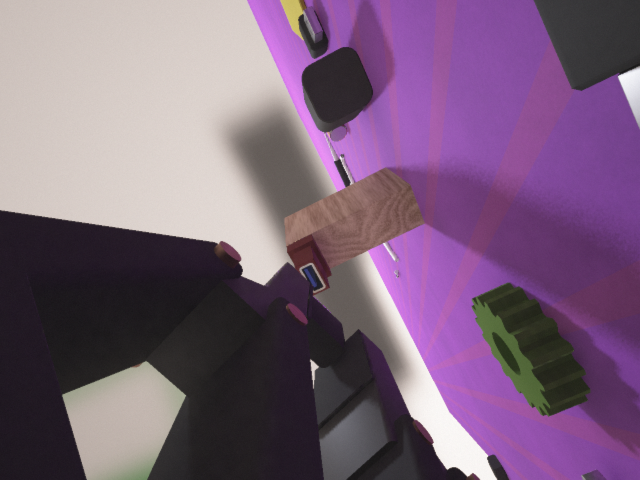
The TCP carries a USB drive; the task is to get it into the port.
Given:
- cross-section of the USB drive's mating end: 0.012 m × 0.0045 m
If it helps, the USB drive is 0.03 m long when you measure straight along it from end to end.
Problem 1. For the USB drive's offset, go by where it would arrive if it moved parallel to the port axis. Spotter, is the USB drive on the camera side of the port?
Yes
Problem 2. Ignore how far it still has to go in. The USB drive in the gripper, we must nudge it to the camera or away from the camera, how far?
Away from the camera, 3 mm.
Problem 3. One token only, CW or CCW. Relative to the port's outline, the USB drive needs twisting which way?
CW
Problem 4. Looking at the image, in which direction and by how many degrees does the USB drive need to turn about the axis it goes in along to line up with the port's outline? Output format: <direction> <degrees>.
clockwise 19
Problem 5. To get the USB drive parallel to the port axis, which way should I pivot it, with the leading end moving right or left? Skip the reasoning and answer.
Left
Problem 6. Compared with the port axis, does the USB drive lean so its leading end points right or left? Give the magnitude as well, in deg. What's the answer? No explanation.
4° right
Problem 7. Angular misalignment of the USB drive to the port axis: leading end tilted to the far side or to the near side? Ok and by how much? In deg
16° to the far side
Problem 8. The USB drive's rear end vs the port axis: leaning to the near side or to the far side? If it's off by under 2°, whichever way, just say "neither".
Near side
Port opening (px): (312, 278)
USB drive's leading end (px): (314, 305)
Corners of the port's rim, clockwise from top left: (301, 269), (311, 264), (323, 286), (314, 291)
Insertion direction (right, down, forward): [-0.10, -0.40, 0.91]
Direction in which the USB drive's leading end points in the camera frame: [0.01, -0.15, 0.99]
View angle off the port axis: 30°
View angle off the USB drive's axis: 18°
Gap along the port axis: 25 mm
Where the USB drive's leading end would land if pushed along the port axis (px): (309, 272)
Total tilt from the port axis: 17°
